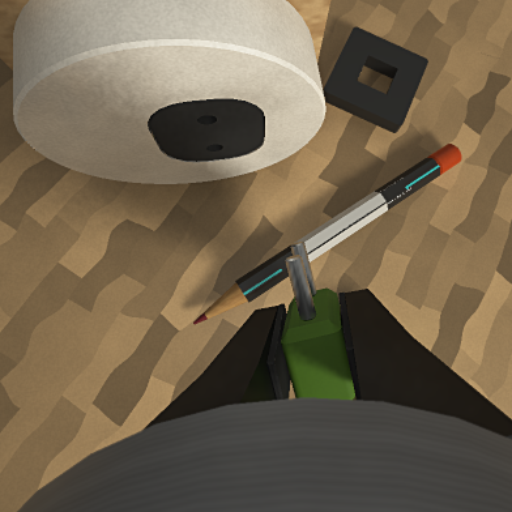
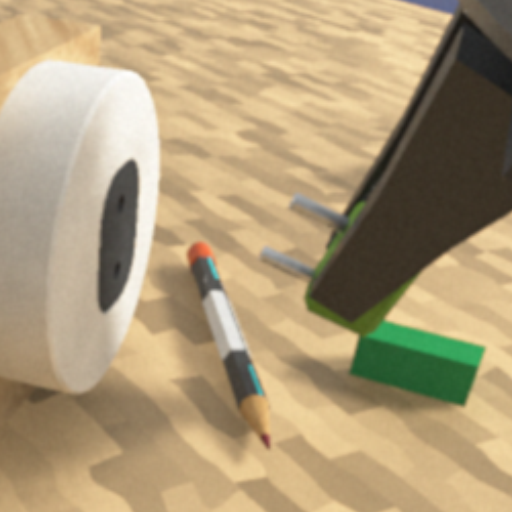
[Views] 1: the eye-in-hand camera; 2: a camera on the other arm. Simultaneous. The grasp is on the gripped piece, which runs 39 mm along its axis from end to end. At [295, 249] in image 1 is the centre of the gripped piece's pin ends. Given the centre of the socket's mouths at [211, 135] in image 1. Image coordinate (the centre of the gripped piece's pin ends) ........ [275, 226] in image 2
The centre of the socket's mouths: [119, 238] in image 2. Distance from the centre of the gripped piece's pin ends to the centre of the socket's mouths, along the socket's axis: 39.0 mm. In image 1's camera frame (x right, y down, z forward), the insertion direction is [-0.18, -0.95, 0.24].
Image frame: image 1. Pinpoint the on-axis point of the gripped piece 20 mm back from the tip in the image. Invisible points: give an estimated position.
[312, 317]
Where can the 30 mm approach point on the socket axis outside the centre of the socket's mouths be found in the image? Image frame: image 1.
[223, 231]
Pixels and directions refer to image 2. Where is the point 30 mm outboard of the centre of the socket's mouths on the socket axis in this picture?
[225, 258]
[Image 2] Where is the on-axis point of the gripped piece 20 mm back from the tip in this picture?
[340, 258]
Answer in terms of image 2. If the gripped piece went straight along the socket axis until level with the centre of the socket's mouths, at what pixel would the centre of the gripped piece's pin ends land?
[141, 202]
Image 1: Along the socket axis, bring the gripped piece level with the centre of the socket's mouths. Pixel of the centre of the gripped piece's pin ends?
[273, 122]
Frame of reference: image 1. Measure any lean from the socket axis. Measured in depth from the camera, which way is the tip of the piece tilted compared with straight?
Toward the camera
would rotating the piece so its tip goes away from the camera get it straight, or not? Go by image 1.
yes
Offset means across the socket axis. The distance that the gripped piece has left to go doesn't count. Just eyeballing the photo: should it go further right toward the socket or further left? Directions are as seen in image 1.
It should go further left.
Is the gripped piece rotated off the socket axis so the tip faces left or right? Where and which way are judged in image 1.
Left
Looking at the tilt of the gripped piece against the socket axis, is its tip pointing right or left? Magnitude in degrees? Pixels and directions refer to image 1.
6.3° left
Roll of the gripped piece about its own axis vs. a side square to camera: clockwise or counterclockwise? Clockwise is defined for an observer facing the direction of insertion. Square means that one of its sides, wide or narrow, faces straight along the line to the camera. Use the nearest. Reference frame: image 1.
Counterclockwise
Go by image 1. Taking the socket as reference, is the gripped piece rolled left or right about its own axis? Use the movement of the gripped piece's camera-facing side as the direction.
Left
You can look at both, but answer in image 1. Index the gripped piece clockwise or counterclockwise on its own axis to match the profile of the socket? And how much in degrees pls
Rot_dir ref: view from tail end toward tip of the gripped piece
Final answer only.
12.3° clockwise
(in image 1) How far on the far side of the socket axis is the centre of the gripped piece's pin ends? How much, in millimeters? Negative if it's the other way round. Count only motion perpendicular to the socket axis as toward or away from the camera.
-3.3
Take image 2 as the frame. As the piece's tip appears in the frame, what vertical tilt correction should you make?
Tip tilted down
